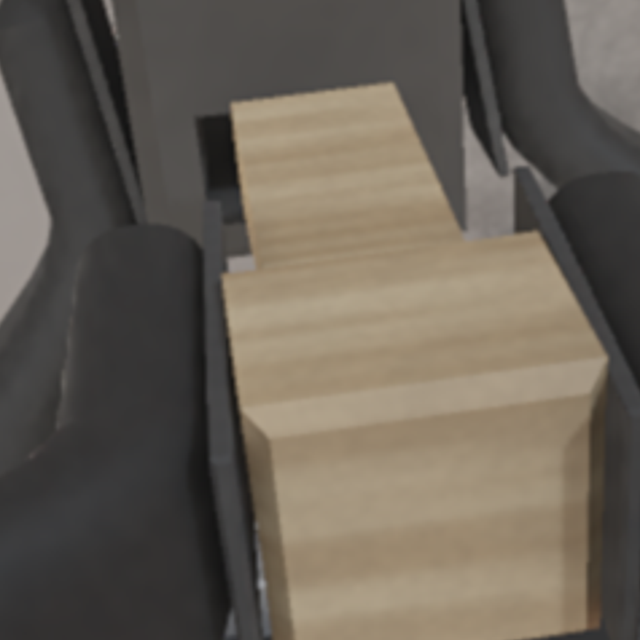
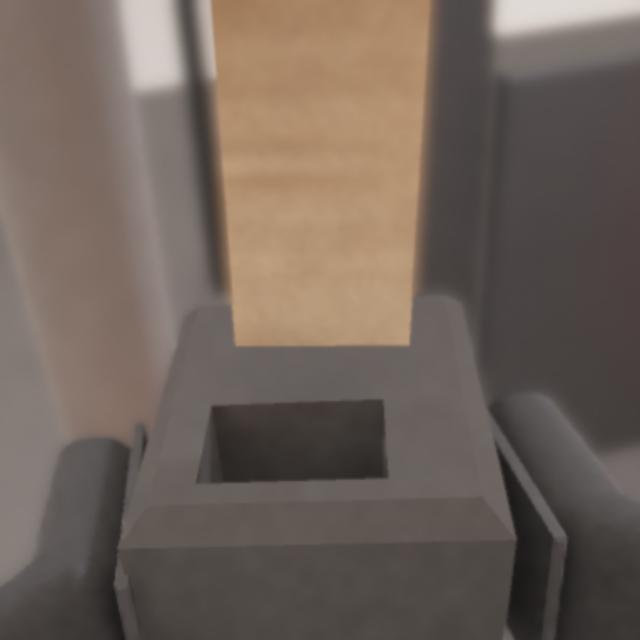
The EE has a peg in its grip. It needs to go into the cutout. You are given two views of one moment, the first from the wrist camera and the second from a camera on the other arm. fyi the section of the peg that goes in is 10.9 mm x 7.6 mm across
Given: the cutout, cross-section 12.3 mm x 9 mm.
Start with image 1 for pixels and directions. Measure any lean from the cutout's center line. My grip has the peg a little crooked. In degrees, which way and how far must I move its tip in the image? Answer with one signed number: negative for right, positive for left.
-2°

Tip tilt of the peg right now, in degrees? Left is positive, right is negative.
+2°

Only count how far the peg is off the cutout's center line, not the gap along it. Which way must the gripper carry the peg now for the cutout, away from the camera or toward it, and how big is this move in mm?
Away from the camera, 4.2 mm.

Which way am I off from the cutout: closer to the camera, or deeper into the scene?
Closer to the camera.

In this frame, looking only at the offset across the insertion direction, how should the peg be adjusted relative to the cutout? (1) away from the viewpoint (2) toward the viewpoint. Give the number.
1

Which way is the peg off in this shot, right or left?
It's off to the right.

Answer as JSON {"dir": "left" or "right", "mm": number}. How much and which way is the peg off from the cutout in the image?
{"dir": "right", "mm": 2.5}

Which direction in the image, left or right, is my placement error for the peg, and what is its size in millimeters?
Right, 2.5 mm
